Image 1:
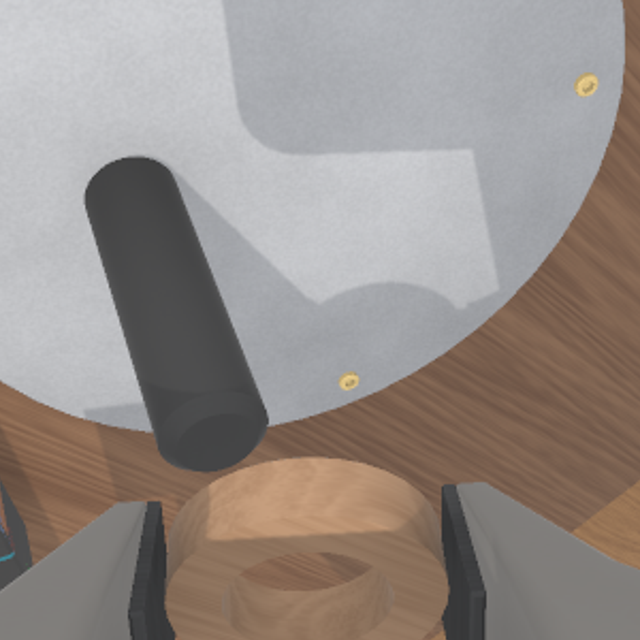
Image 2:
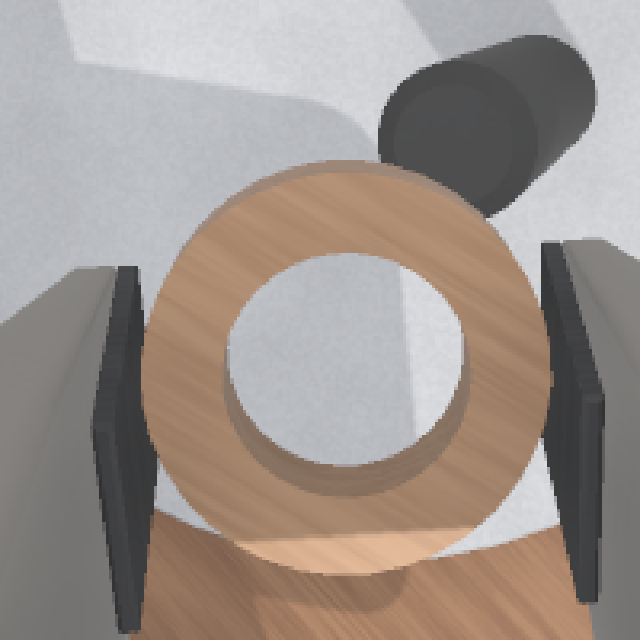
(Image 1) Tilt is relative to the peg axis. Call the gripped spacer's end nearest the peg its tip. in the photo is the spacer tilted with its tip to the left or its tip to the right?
right
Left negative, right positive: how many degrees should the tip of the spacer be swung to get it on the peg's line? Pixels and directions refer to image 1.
-15°
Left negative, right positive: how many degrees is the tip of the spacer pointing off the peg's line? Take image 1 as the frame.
15°
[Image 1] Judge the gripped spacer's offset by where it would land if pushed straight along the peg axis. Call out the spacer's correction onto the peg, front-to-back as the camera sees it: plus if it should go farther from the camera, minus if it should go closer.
+11.9 mm
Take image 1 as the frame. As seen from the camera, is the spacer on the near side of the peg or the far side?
near
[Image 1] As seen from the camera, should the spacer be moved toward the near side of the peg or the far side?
far
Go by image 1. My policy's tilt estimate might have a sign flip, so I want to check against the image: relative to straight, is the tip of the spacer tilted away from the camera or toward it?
The tip is tilted away from the camera.
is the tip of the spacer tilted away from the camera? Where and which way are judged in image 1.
yes
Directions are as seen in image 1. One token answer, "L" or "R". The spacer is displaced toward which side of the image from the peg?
R
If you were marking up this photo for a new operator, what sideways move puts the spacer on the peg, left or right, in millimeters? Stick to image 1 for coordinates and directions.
Left, 5.6 mm
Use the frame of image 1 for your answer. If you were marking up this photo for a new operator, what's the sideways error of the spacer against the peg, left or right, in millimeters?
Right, 5.6 mm
